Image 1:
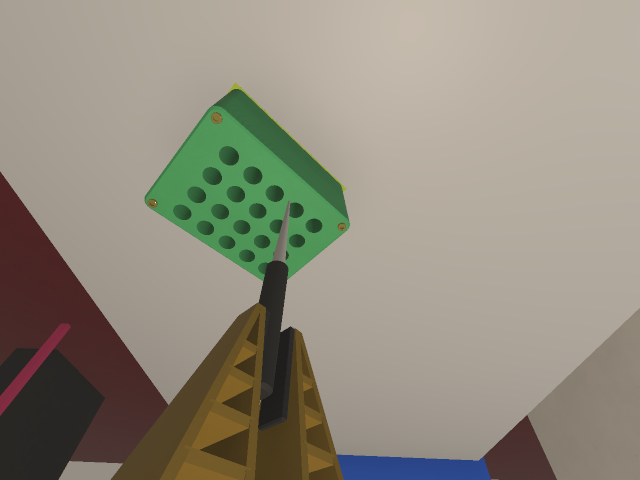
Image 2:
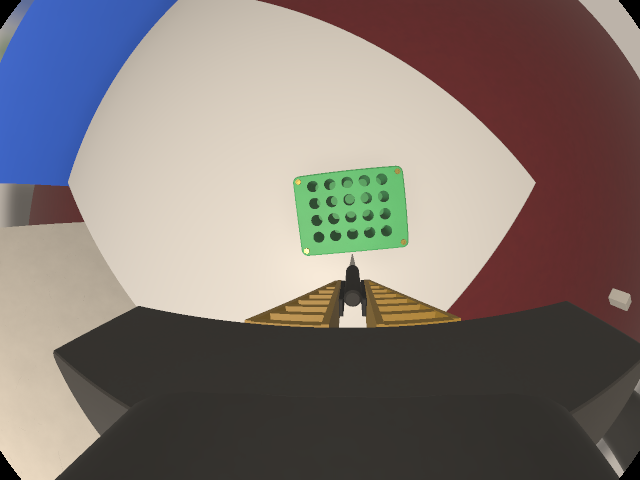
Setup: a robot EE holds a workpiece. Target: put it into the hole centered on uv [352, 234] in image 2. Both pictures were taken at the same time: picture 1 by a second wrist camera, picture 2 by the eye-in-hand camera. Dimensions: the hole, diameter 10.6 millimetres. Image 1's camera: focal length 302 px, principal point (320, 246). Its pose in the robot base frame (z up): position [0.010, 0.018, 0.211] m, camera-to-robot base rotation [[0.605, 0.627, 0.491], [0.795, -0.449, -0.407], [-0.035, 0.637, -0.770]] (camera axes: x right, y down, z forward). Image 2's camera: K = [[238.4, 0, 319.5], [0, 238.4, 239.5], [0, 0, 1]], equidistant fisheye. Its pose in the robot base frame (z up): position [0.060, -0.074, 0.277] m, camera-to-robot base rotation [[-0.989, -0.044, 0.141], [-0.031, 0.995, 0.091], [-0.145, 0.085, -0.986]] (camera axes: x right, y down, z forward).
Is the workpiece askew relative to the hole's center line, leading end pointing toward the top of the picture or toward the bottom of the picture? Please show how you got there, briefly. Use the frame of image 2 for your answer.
Leading end at (352, 254)
50 mm back along its center line: (352, 270)
If it were straight, that would be at (352, 273)
The difference has a component of 3.1 px toward the top of the picture
At about 1.52 px/mm, that's 3.1 / 1.52 = 2.0 mm
Its back end leans asin(2.0 / 50) = 2° that way, so its leading end points toward the bottom of the picture
Answer: down
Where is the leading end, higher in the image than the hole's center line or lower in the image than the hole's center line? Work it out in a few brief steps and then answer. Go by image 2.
Leading end at (352, 254), hole at (352, 234)
Gap along the axis ≈ 26.1 mm
Pushed straight in, it lands at (352, 247)
Its miss has a component of 13.8 px toward the bottom of the picture
Scale that way ≈ 1.06 px/mm
Offset = 13.8 / 1.06 = 13.0 mm
Answer: lower
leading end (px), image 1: (289, 201)
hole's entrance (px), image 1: (274, 193)
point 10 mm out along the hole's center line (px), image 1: (273, 201)
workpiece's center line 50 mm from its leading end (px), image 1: (277, 266)
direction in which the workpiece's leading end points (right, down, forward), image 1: [0.00, -0.60, 0.80]
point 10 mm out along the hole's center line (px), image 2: (352, 235)
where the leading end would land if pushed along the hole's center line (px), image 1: (291, 180)
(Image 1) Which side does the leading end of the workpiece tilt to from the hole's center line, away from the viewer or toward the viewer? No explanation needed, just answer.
toward
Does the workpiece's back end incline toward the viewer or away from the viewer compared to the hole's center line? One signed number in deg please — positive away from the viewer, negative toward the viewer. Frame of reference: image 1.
2
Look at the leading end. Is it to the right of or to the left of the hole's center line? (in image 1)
right
